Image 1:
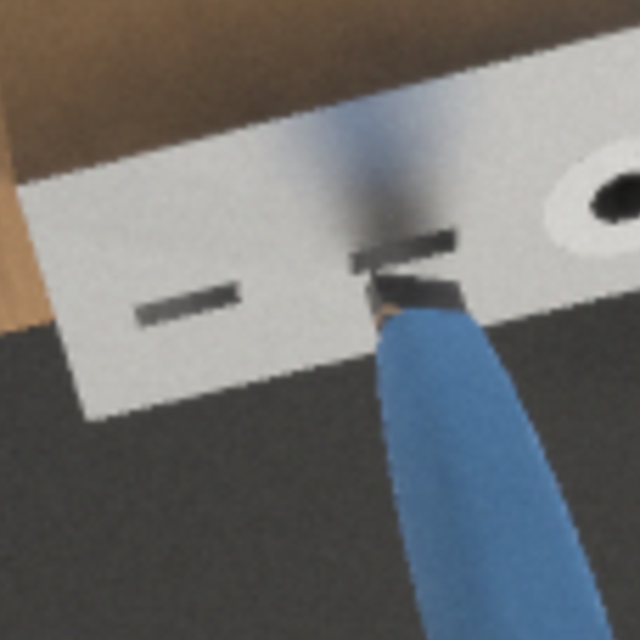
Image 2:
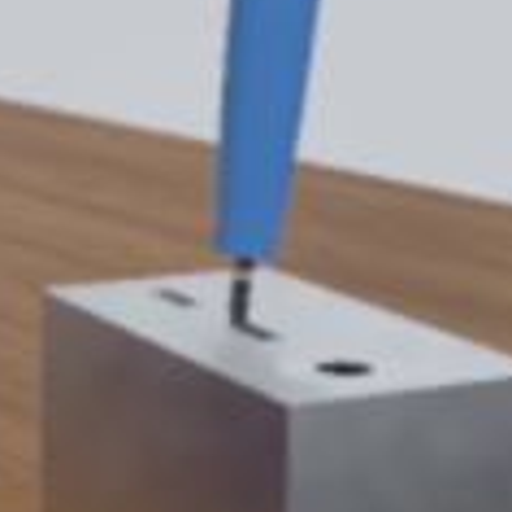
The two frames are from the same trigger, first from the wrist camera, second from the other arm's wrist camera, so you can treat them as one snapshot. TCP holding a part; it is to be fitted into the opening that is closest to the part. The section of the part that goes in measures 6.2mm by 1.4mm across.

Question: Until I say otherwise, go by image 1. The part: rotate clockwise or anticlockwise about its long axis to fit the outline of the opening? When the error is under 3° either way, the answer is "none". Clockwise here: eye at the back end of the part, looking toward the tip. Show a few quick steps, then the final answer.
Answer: Across its tip, its midline runs from (367, 278) to (454, 289)
Matched to the opening, that would run from (364, 295) to (457, 272)
So it's rolled about 27° clockwise
Answer: Anticlockwise
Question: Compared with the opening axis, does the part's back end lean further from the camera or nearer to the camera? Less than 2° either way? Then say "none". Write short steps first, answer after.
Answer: If it were straight, the part would be seen about 50° from end-on
It's seen about 43° from end-on
Its back end leans 50 - 43 = 7° nearer to the camera, so its tip points further from the camera
Answer: Nearer
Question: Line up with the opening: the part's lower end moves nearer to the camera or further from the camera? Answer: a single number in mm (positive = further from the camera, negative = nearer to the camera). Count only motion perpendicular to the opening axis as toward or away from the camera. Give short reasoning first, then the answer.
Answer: Image 1: tip at (411, 283), opening at (403, 251)
Image 2: tip at (237, 316), opening at (253, 330)
Let g be the gap along the axis, d the offset away from image 1's camera, and s the offset to the right in image 1
s ≈ -0.1 mm
In image 1 it looks 2.1 mm out along the axis: 0.75 g + 0.66 d = 2.1
In image 2 it looks 1.2 mm out along the axis: 0.97 g - 0.13 d - 0.18 s = 1.2
Solving: g = 1.4 mm, d = 1.6 mm
Answer: -1.6
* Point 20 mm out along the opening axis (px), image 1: (471, 490)
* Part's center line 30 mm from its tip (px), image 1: (514, 623)
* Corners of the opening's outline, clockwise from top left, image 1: (349, 253), (456, 227), (458, 250), (352, 276)
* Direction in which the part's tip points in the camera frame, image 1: [-0.09, -0.80, 0.59]
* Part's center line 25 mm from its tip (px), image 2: (271, 17)
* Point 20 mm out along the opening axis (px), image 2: (257, 93)
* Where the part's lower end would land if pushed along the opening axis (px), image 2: (237, 332)
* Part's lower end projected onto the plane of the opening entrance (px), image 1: (406, 267)
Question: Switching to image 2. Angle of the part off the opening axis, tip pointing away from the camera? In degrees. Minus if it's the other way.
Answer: -3
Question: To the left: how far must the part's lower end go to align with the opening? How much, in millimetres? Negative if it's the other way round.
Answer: -1.4
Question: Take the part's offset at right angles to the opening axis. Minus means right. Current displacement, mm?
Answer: 1.4 mm
